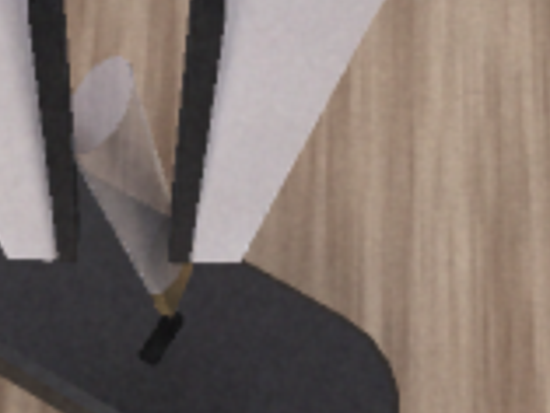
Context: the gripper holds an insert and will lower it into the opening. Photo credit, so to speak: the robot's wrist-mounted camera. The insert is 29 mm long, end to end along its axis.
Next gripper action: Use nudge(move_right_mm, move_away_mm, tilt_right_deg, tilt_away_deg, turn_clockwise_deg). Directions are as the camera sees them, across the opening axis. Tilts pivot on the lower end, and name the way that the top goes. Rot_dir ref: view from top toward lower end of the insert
nudge(-1.2, -0.9, 15, -7, 12)
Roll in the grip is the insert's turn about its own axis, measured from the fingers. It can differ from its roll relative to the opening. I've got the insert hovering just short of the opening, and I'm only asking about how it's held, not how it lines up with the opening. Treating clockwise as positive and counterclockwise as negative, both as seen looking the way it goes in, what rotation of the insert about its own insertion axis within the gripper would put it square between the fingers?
-20°
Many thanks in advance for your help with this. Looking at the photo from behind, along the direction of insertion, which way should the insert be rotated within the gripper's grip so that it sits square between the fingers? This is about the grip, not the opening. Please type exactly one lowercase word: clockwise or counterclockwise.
counterclockwise
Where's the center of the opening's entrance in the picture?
(162, 336)
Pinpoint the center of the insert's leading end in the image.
(176, 290)
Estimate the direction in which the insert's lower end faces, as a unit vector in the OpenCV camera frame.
[0.23, 0.37, 0.90]
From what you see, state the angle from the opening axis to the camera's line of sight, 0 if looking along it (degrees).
20
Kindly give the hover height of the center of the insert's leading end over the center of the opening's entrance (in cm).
1.14
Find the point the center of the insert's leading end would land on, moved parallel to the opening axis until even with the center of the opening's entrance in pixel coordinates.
(173, 329)
